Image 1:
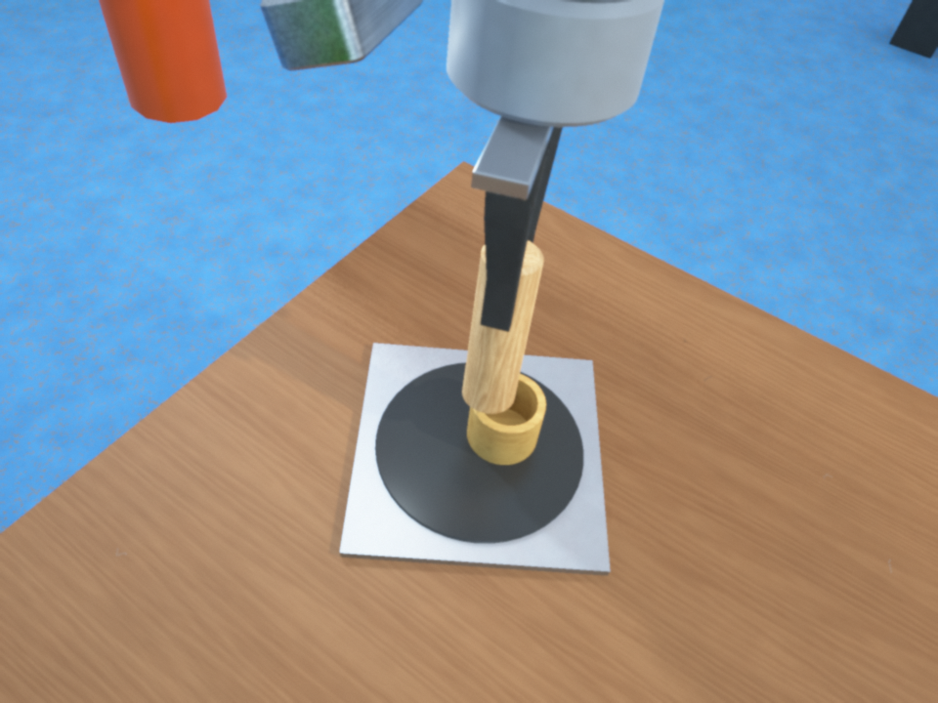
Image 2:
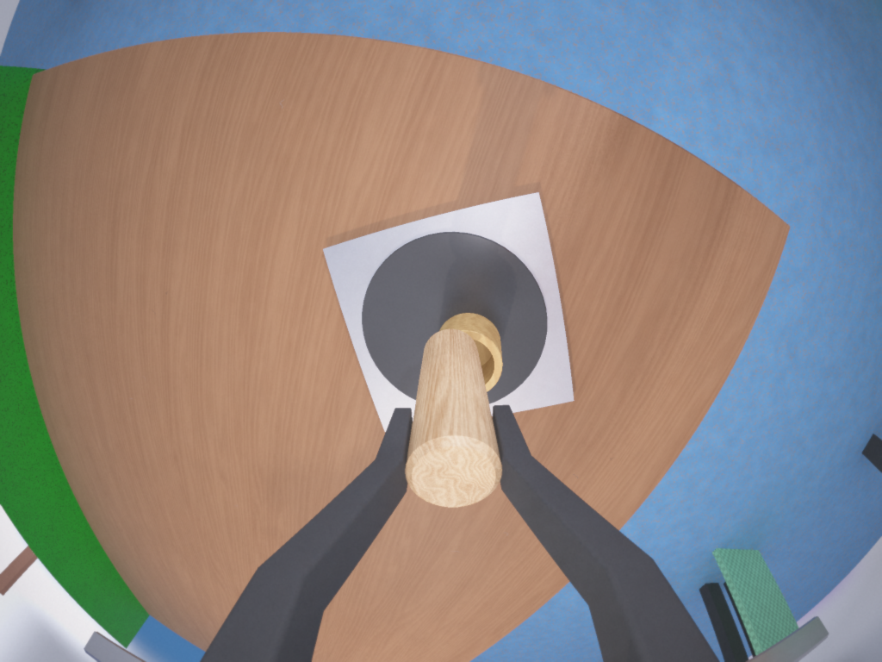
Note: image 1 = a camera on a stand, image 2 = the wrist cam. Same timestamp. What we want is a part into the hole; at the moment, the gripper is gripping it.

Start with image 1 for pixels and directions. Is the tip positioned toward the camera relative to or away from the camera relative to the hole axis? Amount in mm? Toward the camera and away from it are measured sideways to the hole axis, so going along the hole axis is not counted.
Toward, 5.8 mm
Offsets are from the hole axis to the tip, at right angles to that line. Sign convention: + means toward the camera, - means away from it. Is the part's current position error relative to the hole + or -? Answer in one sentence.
The error is +.
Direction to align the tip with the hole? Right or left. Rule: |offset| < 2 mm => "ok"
Right
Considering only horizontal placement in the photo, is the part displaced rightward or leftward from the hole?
It's displaced leftward.
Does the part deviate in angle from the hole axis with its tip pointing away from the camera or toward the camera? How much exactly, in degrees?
Toward, 6°
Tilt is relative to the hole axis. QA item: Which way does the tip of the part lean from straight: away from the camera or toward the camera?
The tip leans 6° toward the camera.
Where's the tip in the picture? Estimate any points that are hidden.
[488, 396]
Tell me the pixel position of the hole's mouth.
[508, 400]
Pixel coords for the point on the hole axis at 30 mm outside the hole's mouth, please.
[515, 366]
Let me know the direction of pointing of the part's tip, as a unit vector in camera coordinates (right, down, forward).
[-0.10, 0.71, 0.70]
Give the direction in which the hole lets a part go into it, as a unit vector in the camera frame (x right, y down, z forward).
[-0.08, 0.63, 0.77]
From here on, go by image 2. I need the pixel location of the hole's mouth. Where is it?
[465, 365]
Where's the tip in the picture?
[450, 353]
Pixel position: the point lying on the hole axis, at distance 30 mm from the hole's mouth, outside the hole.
[461, 392]
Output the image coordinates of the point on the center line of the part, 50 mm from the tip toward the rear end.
[452, 402]
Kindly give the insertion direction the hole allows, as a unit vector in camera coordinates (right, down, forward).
[0.13, -0.32, 0.94]
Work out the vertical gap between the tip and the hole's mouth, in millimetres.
8.9 mm
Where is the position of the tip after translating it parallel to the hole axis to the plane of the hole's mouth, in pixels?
[452, 346]
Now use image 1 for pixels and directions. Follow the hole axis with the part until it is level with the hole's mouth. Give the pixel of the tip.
[486, 405]
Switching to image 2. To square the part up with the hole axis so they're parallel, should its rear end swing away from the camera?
Yes
